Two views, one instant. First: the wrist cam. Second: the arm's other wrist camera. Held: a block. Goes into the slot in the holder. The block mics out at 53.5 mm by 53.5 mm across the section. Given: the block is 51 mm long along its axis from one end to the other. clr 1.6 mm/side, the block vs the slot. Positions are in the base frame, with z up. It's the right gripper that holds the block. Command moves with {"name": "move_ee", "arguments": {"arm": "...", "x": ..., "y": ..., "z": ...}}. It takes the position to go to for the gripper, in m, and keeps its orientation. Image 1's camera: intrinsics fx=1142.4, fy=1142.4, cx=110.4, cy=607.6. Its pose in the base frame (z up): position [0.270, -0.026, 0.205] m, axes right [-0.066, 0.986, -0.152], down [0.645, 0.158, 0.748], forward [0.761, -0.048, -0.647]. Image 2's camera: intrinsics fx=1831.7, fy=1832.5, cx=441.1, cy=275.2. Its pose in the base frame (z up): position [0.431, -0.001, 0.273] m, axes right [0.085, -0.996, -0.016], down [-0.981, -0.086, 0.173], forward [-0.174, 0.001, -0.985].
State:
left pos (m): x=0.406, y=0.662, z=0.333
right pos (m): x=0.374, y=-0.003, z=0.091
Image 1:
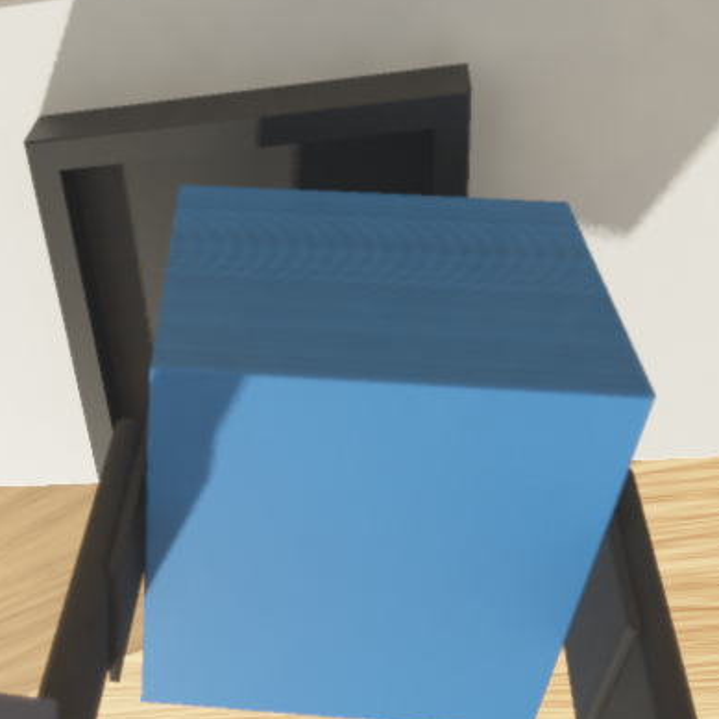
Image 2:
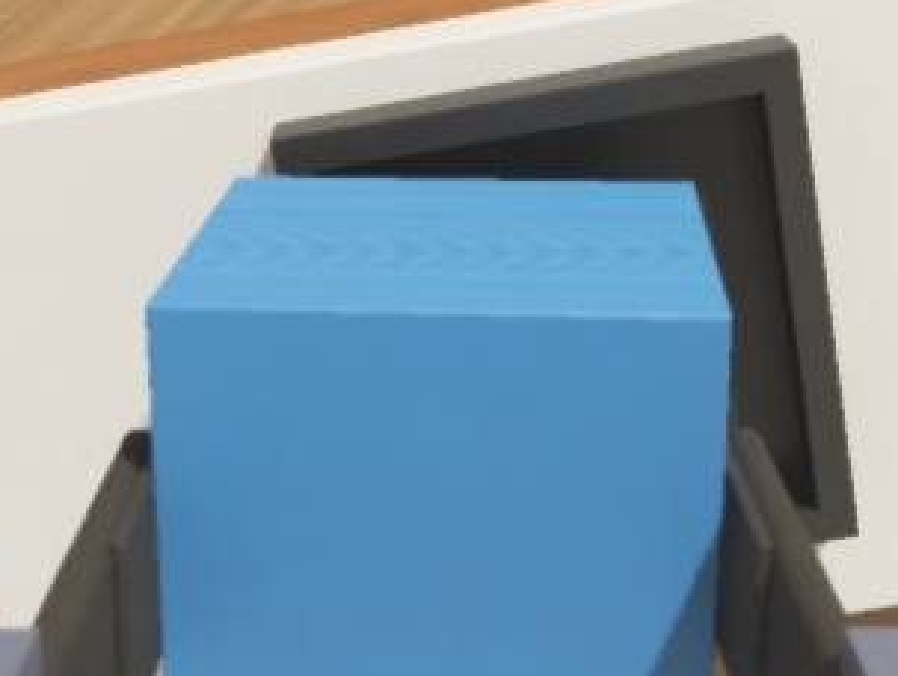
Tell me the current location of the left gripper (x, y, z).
x=0.406, y=0.662, z=0.333
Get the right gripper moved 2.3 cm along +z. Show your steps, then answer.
Now at x=0.374, y=-0.003, z=0.091
Move by x=0.000, y=0.000, z=0.023
x: 0.374 + 0.000 = 0.374
y: -0.003 + 0.000 = -0.003
z: 0.091 + 0.023 = 0.114
Answer: {"name": "move_ee", "arguments": {"arm": "right", "x": 0.374, "y": -0.003, "z": 0.114}}
